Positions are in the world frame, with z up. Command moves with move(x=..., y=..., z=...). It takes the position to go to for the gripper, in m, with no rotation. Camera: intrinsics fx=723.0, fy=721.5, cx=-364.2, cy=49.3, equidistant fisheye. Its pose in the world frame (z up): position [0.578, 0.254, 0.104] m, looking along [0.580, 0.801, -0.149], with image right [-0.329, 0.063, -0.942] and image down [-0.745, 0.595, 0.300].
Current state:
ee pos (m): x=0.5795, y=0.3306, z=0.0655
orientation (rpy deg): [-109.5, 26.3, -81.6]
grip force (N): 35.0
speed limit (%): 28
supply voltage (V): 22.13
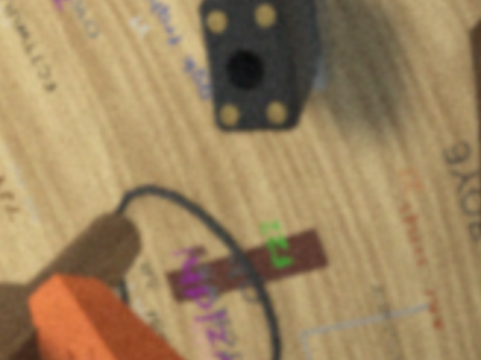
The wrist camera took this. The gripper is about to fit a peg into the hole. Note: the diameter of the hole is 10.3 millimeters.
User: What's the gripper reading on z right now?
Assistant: 0.0655
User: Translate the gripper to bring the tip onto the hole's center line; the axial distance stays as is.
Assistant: move(x=0.5791, y=0.3273, z=0.0645)
